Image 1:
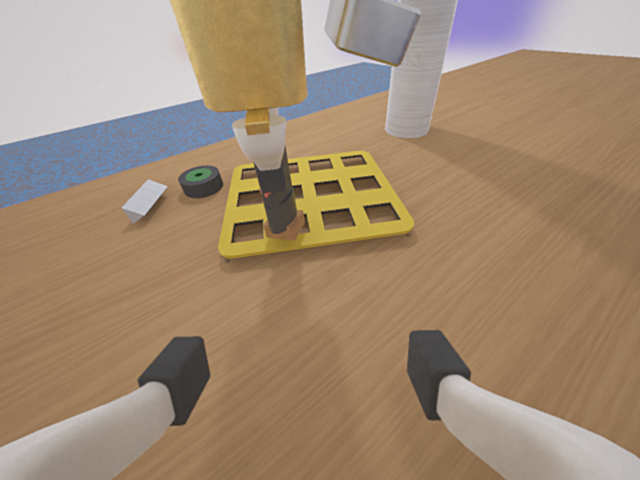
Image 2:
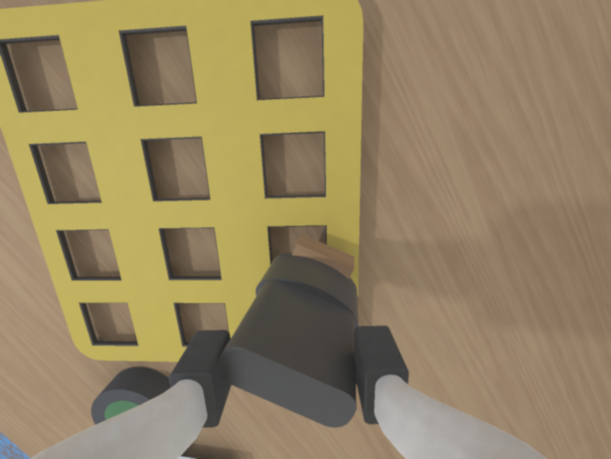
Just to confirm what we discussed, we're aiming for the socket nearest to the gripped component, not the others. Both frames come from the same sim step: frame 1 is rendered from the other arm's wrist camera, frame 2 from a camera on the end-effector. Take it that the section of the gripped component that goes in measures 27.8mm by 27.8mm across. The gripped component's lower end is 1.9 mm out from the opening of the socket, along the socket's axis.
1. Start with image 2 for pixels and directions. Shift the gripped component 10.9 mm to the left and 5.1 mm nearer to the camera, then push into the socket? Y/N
No. Tilt the gripped component's back end 5.2° to the right and 2.1° nearer to the camera, pivoting on its leading end. Twist it 23.2° anticlockwise, as seen from its back end. Then make that move, and push it straight in.

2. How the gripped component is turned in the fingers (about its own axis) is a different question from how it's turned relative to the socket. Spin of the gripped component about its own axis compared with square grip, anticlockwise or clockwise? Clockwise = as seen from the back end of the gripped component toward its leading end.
clockwise
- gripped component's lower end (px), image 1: [286, 230]
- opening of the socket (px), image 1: [293, 224]
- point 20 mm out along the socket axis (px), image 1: [290, 207]
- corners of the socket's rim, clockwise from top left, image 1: [278, 217], [306, 213], [309, 232], [279, 236]
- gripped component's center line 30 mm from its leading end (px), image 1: [280, 202]
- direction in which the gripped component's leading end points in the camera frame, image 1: [0.09, 0.77, 0.63]
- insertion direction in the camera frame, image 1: [0.06, 0.72, 0.70]
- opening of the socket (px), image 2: [298, 253]
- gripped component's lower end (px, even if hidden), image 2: [317, 267]
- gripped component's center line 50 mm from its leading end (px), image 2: [300, 332]
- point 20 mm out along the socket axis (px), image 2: [293, 270]
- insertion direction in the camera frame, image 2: [0.06, -0.29, 0.95]
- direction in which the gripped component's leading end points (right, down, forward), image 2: [0.16, -0.31, 0.94]
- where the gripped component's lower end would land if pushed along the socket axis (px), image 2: [317, 265]
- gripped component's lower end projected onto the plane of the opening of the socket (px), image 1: [286, 232]
